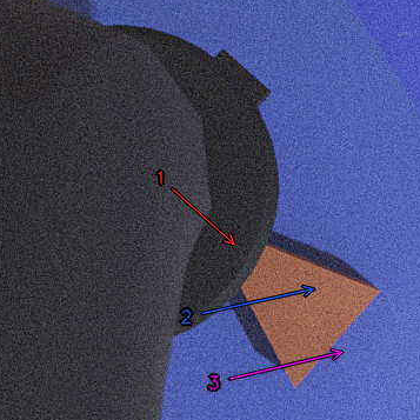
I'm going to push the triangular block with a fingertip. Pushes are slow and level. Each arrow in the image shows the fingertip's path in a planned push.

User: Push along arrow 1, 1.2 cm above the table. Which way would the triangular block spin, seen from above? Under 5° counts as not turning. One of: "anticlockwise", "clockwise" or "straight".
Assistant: straight
